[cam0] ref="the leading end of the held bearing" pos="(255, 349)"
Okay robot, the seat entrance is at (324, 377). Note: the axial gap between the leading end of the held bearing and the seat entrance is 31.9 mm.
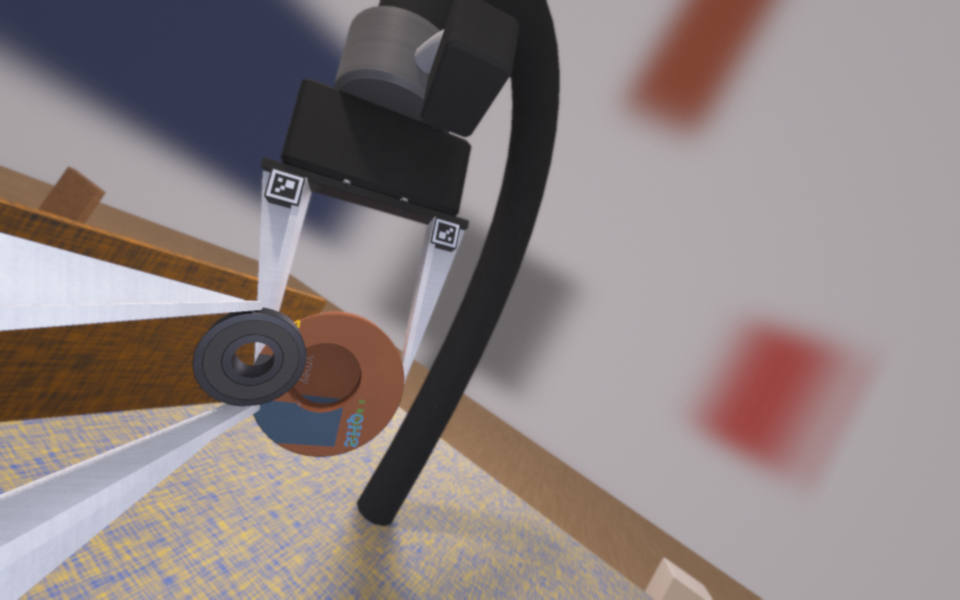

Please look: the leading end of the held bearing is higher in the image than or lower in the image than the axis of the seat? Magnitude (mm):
20 mm higher
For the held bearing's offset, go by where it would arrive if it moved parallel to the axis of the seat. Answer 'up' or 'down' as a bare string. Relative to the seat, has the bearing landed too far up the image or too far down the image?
up
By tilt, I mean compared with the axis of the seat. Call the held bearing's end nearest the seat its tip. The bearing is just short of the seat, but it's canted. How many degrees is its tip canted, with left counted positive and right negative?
+11°
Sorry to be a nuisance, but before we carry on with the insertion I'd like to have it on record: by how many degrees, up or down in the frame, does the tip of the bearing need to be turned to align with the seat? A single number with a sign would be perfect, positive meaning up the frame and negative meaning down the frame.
-6°
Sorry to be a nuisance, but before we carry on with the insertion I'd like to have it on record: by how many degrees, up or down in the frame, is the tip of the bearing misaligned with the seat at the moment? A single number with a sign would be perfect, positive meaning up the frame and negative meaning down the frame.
+6°
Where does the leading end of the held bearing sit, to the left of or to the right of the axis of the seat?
Left
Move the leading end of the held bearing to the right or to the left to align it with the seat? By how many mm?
24 mm right
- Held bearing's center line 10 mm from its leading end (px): (254, 355)
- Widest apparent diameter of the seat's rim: 77 px
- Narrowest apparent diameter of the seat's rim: 68 px
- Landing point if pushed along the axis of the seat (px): (272, 341)
